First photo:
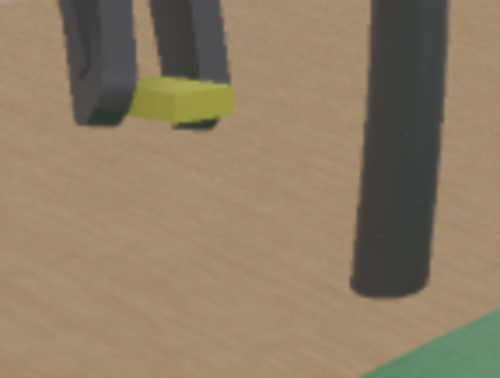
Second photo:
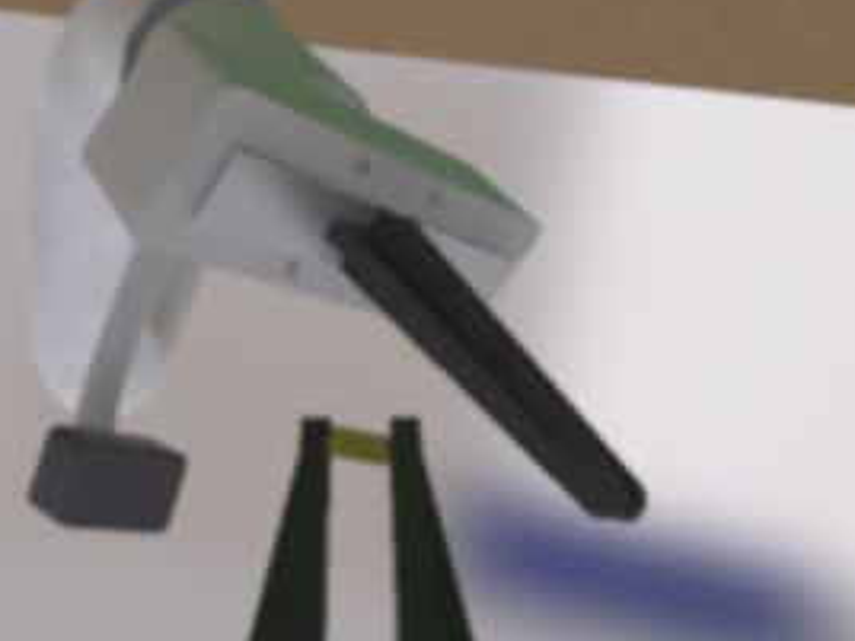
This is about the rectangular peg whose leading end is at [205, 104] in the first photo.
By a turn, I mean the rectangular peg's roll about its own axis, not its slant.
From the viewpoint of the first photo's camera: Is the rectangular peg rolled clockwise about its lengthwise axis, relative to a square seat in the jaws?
No
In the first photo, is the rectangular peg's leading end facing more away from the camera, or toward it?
Toward
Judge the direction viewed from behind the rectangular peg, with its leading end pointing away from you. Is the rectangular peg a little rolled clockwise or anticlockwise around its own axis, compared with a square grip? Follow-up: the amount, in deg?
11° clockwise
